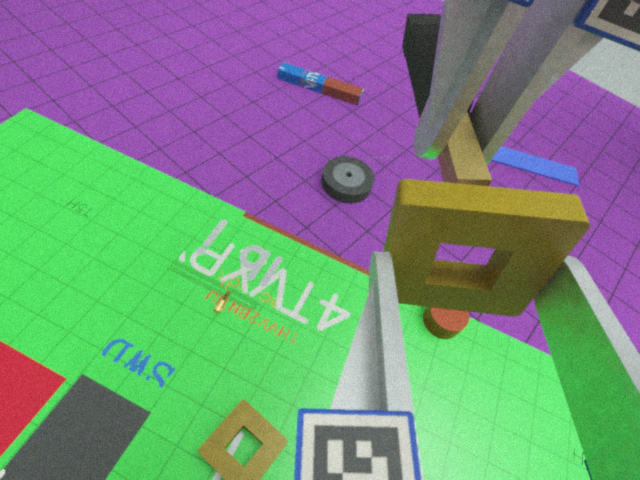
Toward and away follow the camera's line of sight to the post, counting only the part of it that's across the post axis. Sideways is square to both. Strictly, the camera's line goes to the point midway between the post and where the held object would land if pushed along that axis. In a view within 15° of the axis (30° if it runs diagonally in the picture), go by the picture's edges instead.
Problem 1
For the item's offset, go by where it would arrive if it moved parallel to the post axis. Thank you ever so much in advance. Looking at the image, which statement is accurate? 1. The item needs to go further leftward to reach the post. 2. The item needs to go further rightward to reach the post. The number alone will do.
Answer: 2
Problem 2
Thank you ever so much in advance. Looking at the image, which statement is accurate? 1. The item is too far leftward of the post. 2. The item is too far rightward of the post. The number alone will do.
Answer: 1
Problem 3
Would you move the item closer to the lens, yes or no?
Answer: Yes
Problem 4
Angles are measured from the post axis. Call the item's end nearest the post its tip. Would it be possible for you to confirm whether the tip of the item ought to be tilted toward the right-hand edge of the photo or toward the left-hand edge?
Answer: It ought to be tilted toward the left-hand edge.
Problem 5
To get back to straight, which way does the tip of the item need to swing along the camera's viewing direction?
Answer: Toward the camera
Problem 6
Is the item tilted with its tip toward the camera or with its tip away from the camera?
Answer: It's tilted 3° with its tip away from the camera.
